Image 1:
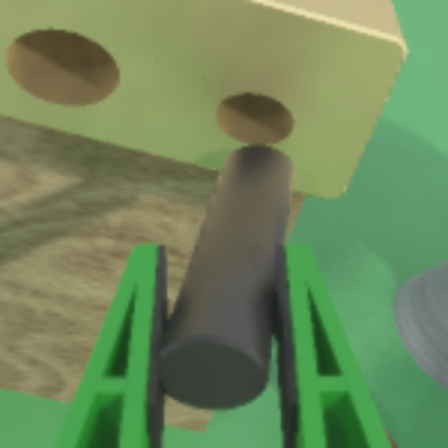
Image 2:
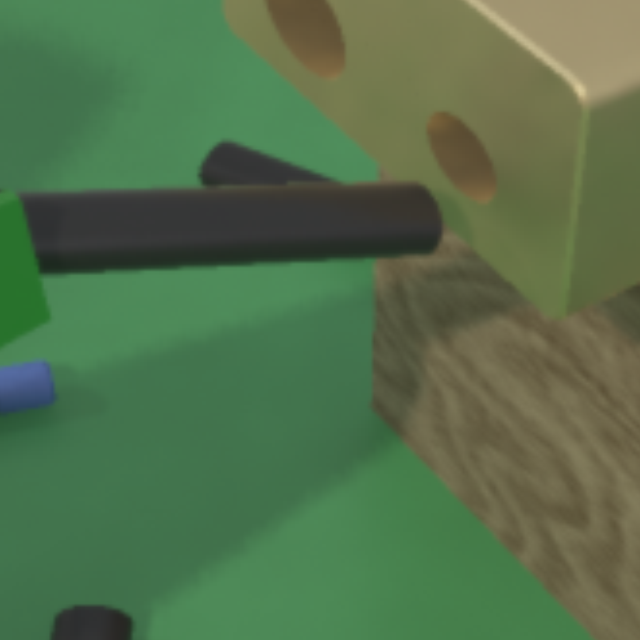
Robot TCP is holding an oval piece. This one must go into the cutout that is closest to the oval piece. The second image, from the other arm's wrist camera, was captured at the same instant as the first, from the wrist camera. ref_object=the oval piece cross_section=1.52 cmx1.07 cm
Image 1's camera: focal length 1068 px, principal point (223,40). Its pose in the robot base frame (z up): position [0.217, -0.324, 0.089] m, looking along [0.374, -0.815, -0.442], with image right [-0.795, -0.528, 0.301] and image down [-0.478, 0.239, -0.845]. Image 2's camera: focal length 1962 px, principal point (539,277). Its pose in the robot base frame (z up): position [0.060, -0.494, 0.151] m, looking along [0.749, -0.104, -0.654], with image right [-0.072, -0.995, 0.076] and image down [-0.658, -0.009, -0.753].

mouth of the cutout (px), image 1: (254,119)
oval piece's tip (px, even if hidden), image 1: (258,168)
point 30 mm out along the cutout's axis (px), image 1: (259,202)
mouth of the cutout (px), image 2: (461,156)
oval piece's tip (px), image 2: (420,218)
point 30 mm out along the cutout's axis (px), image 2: (288,226)
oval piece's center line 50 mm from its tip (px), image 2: (91,231)
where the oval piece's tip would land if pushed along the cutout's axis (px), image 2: (469,197)
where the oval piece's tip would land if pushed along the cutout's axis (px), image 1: (257,145)

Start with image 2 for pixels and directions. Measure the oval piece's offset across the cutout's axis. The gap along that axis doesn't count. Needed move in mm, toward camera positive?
2.5 mm

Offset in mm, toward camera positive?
-2.5 mm

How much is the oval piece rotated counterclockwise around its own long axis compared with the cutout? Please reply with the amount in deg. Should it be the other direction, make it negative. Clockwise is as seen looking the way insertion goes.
18

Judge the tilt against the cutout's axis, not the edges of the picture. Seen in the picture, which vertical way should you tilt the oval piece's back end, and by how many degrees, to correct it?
Down, 18°

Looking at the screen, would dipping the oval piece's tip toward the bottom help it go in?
No

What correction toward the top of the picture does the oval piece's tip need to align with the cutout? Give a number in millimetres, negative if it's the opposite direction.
6.1

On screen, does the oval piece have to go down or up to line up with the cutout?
Up
